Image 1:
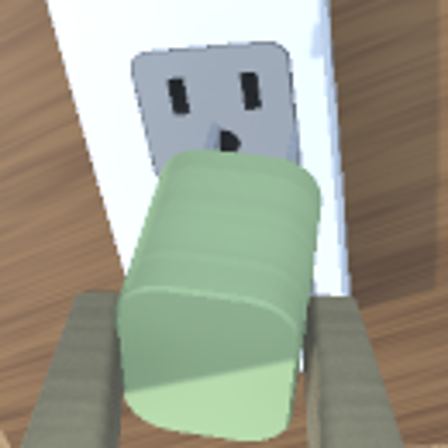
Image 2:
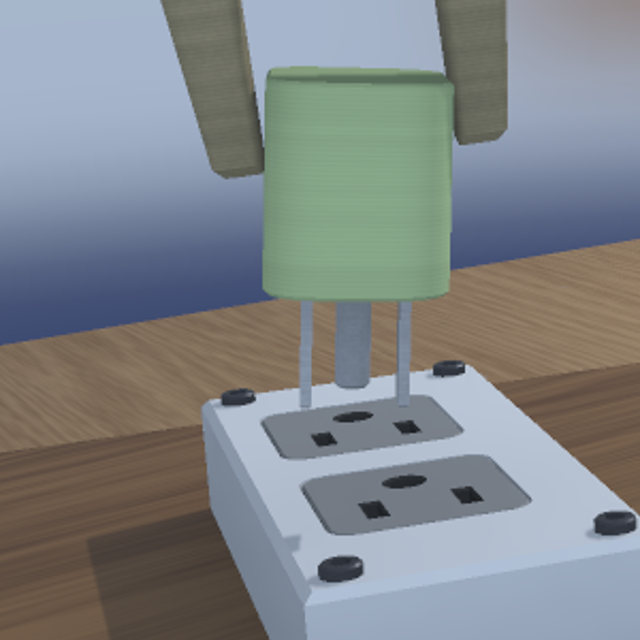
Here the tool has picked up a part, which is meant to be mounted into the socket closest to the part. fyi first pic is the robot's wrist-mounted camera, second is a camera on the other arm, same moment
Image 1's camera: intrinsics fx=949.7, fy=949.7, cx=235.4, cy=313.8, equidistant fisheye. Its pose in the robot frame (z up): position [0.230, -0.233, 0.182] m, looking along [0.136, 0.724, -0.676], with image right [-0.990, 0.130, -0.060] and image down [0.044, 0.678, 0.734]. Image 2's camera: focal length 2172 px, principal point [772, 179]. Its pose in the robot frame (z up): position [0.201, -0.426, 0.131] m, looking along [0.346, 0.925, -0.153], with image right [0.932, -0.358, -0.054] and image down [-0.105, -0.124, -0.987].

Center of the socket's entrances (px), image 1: [218, 117]
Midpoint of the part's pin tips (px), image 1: [254, 166]
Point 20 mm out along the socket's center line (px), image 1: [209, 189]
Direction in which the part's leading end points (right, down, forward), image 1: [0.16, -0.74, 0.65]
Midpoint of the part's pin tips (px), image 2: [353, 395]
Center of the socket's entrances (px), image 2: [412, 492]
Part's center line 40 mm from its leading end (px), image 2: [358, 100]
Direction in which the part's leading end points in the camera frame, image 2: [-0.04, 0.99, 0.11]
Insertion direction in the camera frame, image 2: [0.05, 0.99, 0.15]
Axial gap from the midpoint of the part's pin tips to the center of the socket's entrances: 14.7 mm
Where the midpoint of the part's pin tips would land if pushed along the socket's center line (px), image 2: [362, 500]
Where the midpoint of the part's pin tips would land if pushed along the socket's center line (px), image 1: [257, 114]
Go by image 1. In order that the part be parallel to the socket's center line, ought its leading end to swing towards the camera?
No
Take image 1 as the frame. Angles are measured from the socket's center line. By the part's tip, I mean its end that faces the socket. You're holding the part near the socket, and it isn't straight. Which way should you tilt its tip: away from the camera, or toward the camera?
away
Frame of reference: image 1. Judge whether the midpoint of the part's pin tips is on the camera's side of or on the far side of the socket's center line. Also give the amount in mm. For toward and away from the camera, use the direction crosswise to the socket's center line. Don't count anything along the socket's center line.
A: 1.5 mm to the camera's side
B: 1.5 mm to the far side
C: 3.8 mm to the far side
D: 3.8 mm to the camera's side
A
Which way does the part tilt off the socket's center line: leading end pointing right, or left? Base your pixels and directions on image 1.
Right
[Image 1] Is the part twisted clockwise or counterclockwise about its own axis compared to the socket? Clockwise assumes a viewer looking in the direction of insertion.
Clockwise
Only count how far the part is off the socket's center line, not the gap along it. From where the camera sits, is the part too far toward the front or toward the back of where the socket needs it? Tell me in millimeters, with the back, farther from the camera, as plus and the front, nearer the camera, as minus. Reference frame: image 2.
-1.2 mm
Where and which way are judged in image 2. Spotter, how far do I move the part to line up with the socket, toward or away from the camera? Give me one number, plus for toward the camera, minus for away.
-1.2 mm
